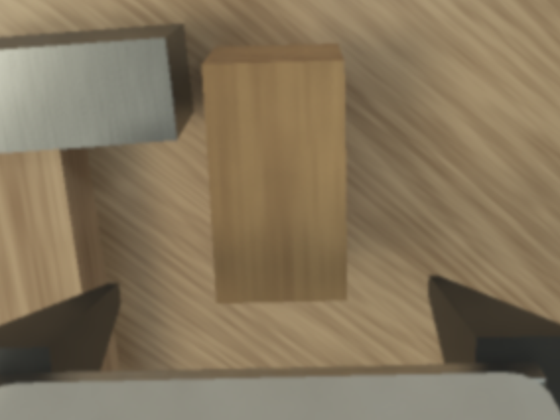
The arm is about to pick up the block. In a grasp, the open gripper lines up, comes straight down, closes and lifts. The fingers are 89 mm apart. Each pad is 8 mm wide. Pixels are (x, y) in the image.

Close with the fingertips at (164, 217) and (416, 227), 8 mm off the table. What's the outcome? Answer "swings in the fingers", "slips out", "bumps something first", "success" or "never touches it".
success
